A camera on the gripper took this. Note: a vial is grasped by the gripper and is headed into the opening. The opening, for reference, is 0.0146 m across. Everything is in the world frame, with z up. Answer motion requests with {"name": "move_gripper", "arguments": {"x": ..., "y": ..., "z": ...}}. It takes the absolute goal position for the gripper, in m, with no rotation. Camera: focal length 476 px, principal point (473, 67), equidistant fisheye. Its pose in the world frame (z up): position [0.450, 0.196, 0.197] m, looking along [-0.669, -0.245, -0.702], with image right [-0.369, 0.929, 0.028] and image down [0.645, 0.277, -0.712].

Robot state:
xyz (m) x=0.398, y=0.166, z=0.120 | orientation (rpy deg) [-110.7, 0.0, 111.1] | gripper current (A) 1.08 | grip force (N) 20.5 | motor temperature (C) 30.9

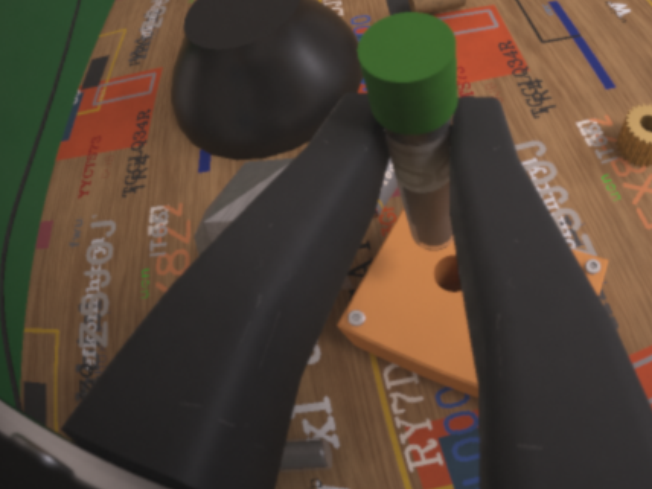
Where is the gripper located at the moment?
x=0.398, y=0.166, z=0.120
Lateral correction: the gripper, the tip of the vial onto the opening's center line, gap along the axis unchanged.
{"name": "move_gripper", "arguments": {"x": 0.394, "y": 0.170, "z": 0.120}}
